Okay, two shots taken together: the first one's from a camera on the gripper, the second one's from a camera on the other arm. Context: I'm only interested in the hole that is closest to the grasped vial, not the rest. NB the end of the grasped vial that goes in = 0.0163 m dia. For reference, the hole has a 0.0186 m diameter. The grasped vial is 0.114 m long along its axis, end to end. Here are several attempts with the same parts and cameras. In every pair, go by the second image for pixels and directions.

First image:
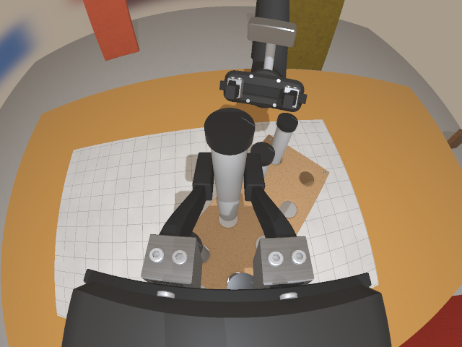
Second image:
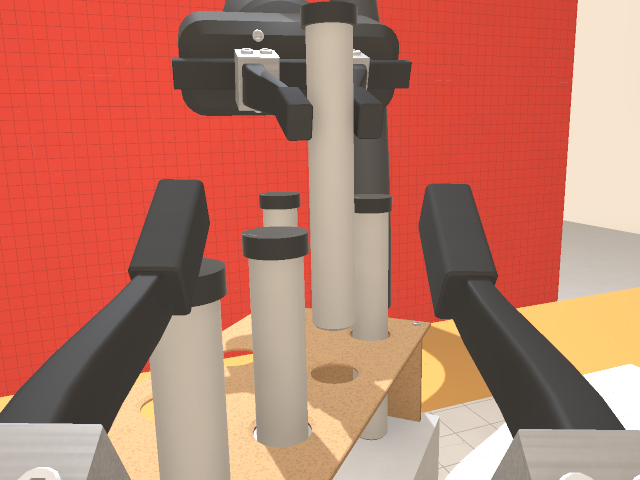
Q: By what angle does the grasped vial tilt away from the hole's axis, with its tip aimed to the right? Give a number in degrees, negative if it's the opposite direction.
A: 0
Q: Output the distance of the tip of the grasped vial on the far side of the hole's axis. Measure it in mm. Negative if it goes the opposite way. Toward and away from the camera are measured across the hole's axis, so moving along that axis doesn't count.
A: 0
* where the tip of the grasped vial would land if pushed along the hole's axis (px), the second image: (334, 371)

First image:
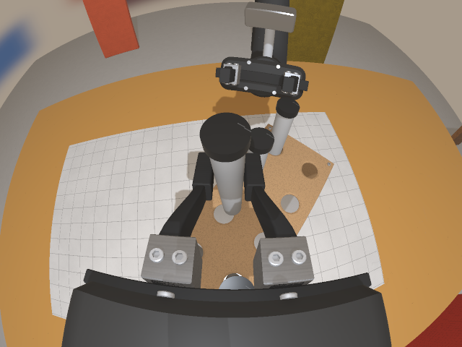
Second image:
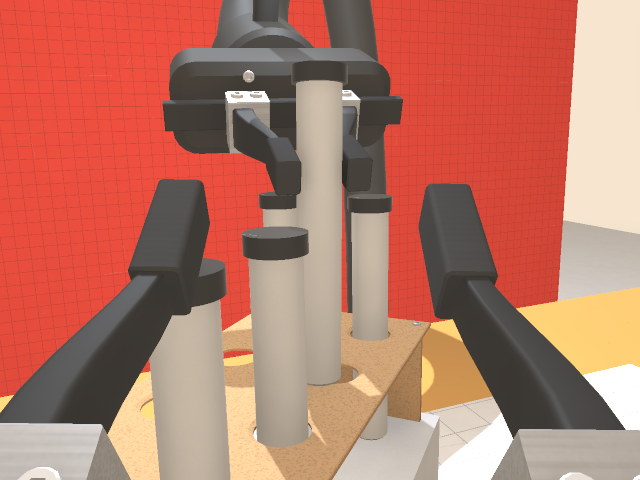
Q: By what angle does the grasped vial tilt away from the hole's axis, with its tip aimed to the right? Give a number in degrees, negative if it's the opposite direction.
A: -1
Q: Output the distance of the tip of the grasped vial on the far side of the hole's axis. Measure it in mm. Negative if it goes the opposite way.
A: -8
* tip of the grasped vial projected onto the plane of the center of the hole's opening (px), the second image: (319, 379)

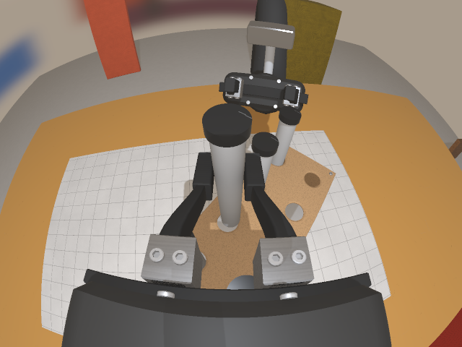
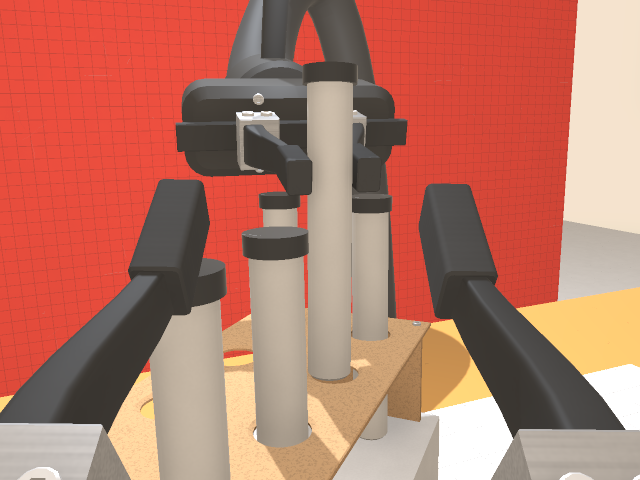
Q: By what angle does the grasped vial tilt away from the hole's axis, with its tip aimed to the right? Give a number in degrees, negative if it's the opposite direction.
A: -1
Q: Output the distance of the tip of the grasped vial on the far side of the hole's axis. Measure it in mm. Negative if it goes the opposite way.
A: -3
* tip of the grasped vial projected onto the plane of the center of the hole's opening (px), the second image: (329, 374)

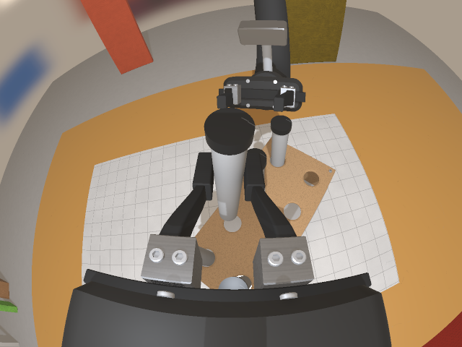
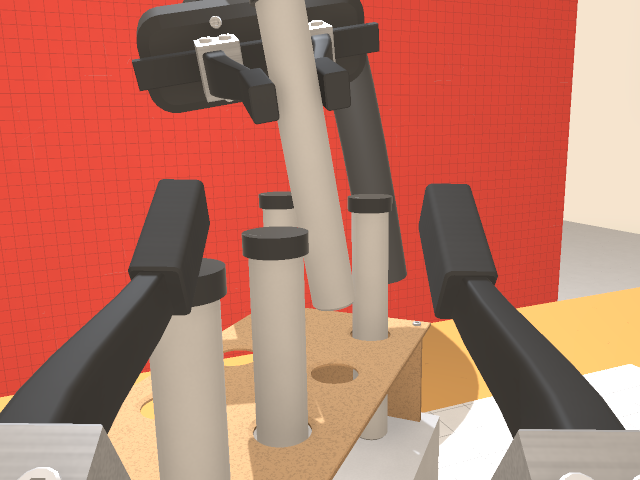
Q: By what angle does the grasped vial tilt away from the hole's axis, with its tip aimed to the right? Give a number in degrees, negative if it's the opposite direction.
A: 9
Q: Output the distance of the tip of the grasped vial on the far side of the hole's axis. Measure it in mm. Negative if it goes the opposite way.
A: -3
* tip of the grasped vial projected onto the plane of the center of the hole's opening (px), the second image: (335, 374)

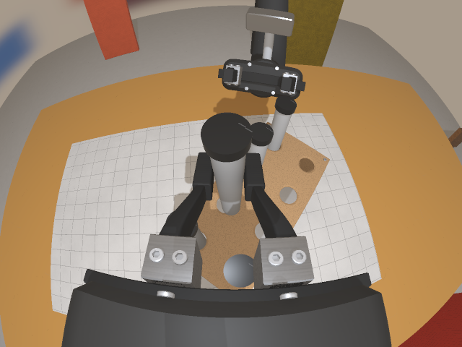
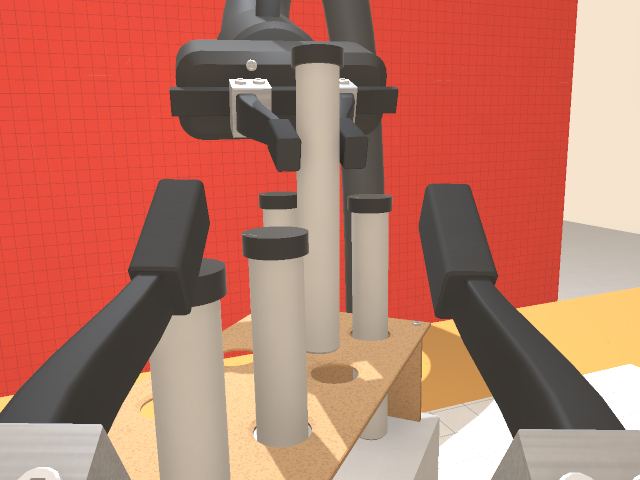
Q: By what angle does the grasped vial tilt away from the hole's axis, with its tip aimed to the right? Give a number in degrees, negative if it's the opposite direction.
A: -1
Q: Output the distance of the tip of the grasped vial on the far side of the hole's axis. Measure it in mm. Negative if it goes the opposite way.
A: 4
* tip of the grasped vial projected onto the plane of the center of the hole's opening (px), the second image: (319, 366)
